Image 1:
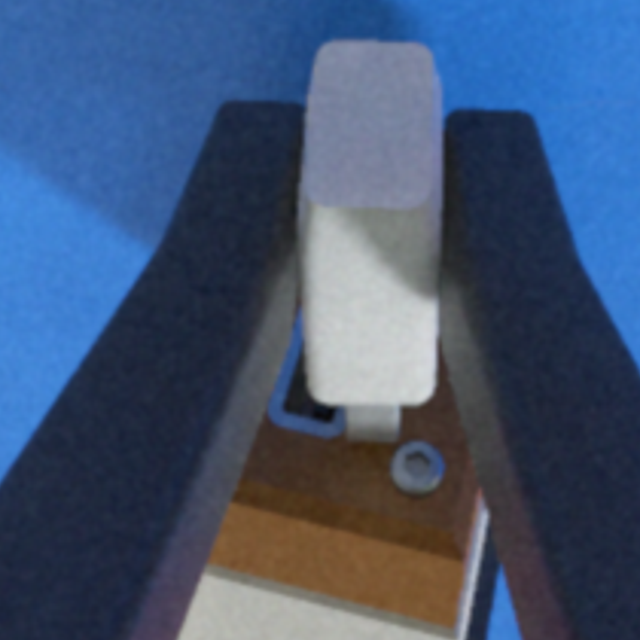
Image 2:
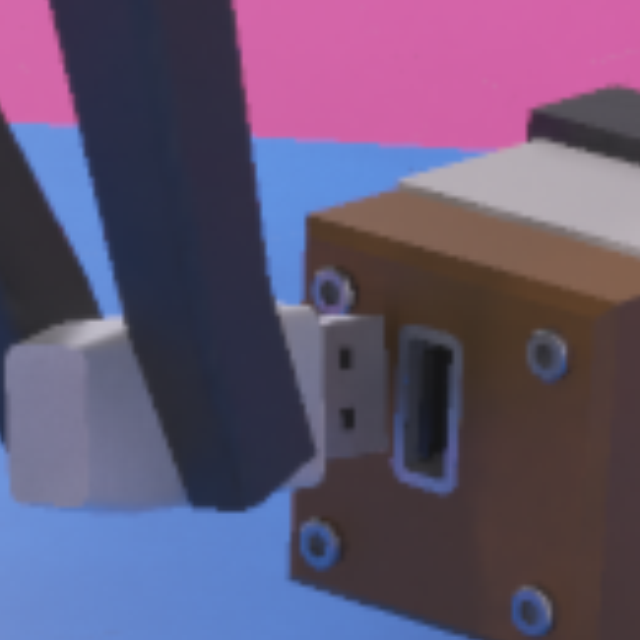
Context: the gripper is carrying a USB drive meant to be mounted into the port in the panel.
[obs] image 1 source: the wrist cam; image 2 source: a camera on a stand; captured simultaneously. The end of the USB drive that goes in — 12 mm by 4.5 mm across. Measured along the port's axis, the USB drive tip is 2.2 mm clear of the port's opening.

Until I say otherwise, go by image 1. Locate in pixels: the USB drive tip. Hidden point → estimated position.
(375, 371)
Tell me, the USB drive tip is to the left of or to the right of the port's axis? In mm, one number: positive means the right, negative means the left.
+4.6
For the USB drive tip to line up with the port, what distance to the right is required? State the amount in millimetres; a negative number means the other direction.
-4.6
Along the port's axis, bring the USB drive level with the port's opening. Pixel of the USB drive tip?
(374, 384)
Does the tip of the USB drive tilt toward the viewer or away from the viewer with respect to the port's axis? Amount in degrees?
away, 7.5 degrees
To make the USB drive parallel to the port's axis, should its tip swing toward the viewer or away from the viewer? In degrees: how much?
toward, 7.5 degrees
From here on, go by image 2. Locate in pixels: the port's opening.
(427, 408)
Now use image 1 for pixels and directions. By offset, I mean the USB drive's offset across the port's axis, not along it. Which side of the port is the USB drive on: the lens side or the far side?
the lens side
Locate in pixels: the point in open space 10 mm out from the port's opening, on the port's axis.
(327, 290)
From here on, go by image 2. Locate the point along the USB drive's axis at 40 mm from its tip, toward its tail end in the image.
(60, 423)
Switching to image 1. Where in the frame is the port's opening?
(325, 354)
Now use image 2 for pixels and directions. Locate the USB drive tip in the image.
(367, 382)
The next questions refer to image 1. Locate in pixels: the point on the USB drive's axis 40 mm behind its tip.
(371, 133)
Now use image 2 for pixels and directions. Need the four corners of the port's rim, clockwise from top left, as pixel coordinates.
(410, 335), (453, 348), (445, 482), (402, 469)
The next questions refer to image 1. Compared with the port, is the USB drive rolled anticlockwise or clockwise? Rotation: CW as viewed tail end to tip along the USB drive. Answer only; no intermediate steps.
anticlockwise
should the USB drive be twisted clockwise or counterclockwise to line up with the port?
clockwise
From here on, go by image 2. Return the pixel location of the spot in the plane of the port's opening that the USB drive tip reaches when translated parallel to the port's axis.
(384, 377)
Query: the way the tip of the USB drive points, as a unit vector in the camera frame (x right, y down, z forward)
[0.51, -0.03, 0.86]
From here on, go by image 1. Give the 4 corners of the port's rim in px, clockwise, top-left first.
(319, 289), (368, 300), (332, 425), (279, 412)
